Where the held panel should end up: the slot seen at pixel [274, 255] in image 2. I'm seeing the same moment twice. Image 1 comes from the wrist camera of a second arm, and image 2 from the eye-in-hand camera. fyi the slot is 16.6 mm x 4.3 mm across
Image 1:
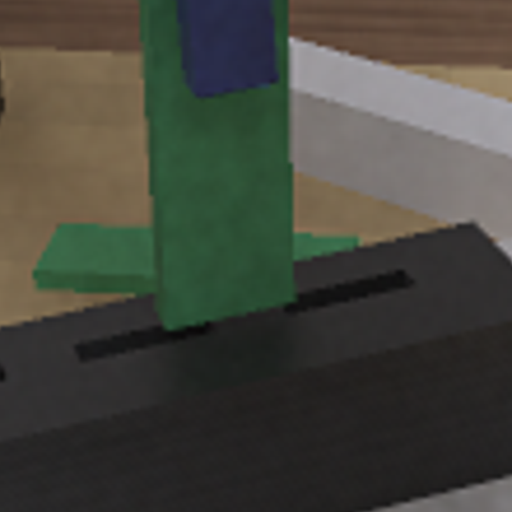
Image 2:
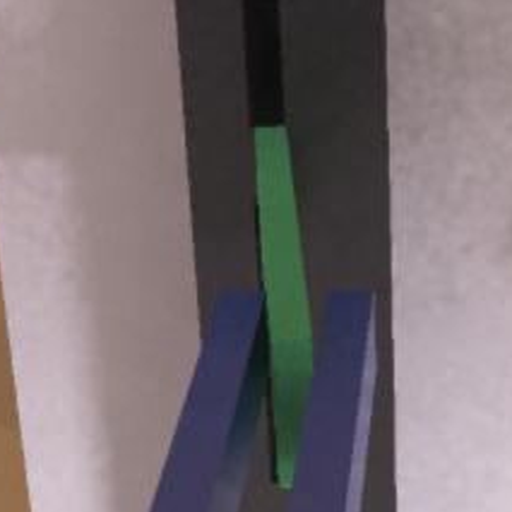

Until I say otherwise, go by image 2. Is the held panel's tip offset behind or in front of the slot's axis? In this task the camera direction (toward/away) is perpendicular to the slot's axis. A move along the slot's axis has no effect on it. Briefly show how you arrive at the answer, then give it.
Image 2: tip at (273, 187), slot at (274, 255)
Image 1: tip at (226, 309), slot at (144, 338)
Let g be the gap along the axis, d the offset away from image 2's camera, and s the offset to the right in image 2
s ≈ -1.3 mm
In image 2 it looks -8.1 mm out along the axis: 0.46 g + 0.89 d + 0.01 s = -8.1
In image 1 it looks 2.5 mm out along the axis: 0.86 g - 0.03 d - 0.51 s = 2.5
Solving: g = 1.8 mm, d = -10.0 mm
Answer: In front

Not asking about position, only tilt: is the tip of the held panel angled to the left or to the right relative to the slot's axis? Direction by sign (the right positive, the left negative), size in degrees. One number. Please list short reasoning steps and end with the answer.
Tip at (273, 187)
50 mm back along its center line: (295, 414)
If it were straight, that would be at (236, 418)
The difference has a component of 56.9 px to the right
At about 11.04 px/mm, that's 56.9 / 11.04 = 5.2 mm
Its rear end leans asin(5.2 / 50) = 6° that way, so its tip points to the left
Answer: -6

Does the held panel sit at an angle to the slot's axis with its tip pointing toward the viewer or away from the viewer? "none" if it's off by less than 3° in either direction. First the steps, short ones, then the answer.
If it were straight, the held panel would be seen about 25° from end-on
It's seen about 25° from end-on
Its rear end leans 25 - 25 = 0°
Answer: none

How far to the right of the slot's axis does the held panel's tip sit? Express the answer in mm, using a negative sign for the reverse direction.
-1.3

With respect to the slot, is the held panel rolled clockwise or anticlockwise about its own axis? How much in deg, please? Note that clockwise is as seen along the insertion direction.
0°

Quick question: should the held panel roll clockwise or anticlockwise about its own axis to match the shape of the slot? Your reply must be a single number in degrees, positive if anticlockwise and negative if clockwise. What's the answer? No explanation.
0
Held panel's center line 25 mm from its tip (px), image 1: (218, 128)
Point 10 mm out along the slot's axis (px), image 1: (137, 264)
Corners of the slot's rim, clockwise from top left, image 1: (72, 345), (205, 314), (217, 331), (81, 362)
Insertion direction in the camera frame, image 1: [0.07, 0.87, 0.49]
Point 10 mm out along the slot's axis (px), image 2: (268, 294)
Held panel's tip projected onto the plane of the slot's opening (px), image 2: (274, 181)
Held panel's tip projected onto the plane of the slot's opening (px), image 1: (227, 321)
